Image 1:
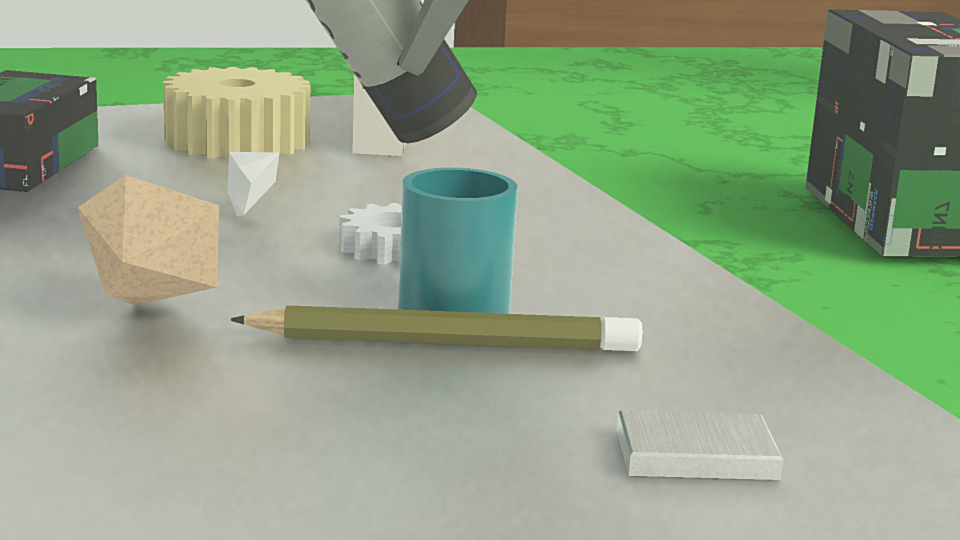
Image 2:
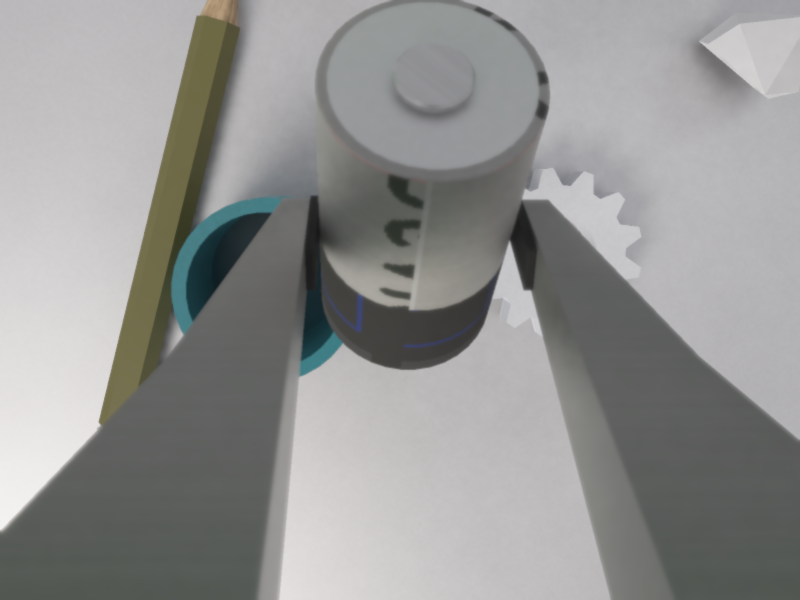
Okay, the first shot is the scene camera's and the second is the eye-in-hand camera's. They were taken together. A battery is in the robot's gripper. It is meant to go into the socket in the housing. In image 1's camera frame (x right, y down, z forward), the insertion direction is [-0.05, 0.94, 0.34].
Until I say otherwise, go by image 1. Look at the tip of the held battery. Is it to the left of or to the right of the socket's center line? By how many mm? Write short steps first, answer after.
Tip at [437, 115], socket at [460, 183]
Gap along the axis ≈ 13.2 mm
Pushed straight in, it lands at [435, 160]
Its miss has a component of 25.3 px left
Scale that way ≈ 3.62 px/mm
Offset = 25.3 / 3.62 = 7.0 mm
Final answer: 7.0 mm left

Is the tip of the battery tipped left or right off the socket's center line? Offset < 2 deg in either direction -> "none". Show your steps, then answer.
Tip at [437, 115]
30 mm back along its center line: [381, 27]
If it were straight, that would be at [441, 8]
The difference has a component of 59.6 px left
At about 3.67 px/mm, that's 59.6 / 3.67 = 16.2 mm
Its tail end leans asin(16.2 / 30) = 33° that way, so its tip points right
Final answer: right

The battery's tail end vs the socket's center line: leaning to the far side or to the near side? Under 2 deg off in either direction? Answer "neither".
near side

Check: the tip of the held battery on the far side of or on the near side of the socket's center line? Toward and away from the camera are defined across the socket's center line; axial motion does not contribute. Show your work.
Tip at [437, 115], socket at [460, 183]
Gap along the axis ≈ 13.2 mm
Pushed straight in, it lands at [435, 160]
Its miss has a component of 21.6 px to the far side
Scale that way ≈ 1.01 px/mm
Offset = 21.6 / 1.01 = 21.4 mm
Final answer: far side
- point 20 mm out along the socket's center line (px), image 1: [463, 111]
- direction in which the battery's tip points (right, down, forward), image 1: [0.50, 0.75, 0.44]
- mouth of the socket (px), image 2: [265, 291]
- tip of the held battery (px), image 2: [405, 293]
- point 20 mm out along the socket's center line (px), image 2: [256, 306]
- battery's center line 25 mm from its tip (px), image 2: [417, 205]
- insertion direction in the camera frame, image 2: [-0.07, -0.12, 0.99]
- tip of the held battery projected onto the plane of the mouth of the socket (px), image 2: [400, 285]

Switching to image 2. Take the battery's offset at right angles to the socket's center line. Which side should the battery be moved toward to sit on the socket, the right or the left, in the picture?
left

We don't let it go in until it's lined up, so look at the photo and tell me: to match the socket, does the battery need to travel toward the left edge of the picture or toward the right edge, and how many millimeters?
Toward the left edge, 22.5 mm

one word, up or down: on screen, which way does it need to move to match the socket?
down
